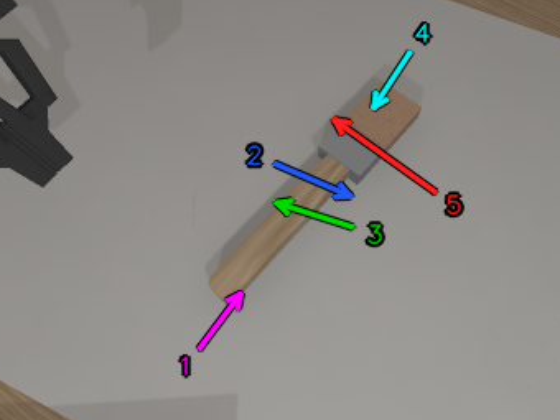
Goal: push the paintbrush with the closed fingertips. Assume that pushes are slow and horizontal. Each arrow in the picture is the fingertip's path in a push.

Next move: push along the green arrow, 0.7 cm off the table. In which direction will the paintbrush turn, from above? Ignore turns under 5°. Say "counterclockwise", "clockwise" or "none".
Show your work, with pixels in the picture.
The push goes from (352, 226) to (277, 203).
In the picture, it goes mostly left.
The center of mass is at (330, 173).
The push's line passes below the center of mass.
Pushing left, below the center of mass, turns it clockwise.
Answer: clockwise
